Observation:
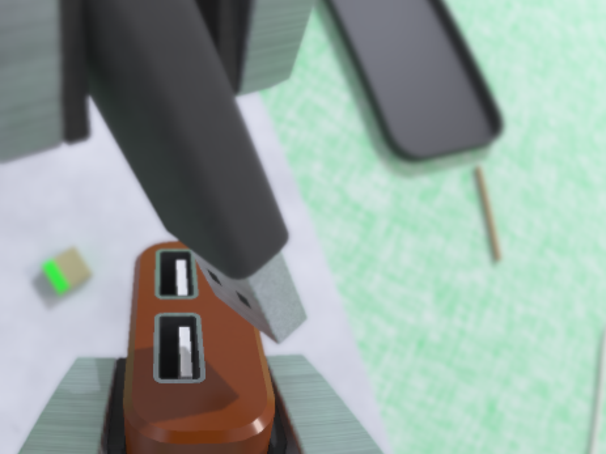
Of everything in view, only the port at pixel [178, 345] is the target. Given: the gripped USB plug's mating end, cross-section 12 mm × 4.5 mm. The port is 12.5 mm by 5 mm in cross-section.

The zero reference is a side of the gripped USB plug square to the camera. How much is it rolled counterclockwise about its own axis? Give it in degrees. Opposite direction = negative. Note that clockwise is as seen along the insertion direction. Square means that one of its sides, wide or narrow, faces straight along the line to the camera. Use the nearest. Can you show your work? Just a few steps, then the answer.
Across its tip, its midline runs from (245, 319) to (274, 294)
Square to the camera, that would run from (241, 315) to (277, 298)
So it's rolled about 21° counterclockwise
Answer: 21
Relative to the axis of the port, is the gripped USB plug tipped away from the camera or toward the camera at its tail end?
Toward
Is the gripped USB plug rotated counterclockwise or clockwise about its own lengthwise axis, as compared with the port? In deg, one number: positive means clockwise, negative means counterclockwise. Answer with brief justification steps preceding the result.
Across its tip, its midline runs from (245, 319) to (274, 294)
Matched to the port, that would run from (241, 313) to (278, 300)
So it's rolled about 31° counterclockwise
Answer: -31
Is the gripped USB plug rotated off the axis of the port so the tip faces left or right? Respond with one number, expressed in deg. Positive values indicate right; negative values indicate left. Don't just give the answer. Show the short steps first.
Tip at (259, 307)
30 mm back along its center line: (149, 80)
If it were straight, that would be at (281, 36)
The difference has a component of 130.0 px left
At about 11.59 px/mm, that's 130.0 / 11.59 = 11.2 mm
Its tail end leans asin(11.2 / 30) = 22° that way, so its tip points right
Answer: 22
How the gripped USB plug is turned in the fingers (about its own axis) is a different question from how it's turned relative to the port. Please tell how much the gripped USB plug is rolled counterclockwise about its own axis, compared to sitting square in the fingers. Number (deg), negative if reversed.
-1
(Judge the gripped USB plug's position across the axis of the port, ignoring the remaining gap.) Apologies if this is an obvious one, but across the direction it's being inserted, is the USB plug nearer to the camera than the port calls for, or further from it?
nearer
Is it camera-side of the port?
Yes.
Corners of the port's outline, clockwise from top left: (159, 316), (195, 315), (200, 379), (158, 379)
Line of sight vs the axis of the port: 49°
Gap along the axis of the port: 9.6 mm
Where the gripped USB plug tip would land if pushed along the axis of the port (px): (252, 368)
